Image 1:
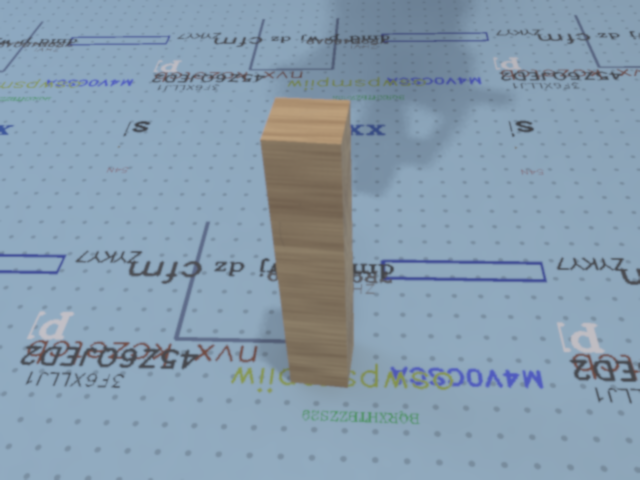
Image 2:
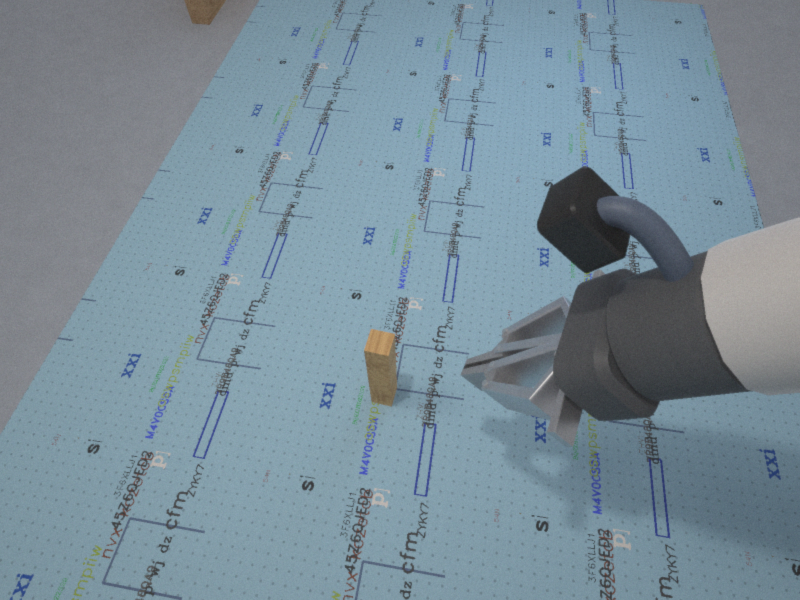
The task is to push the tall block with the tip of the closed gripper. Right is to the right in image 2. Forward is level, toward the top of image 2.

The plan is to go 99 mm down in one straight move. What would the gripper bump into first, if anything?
Nothing
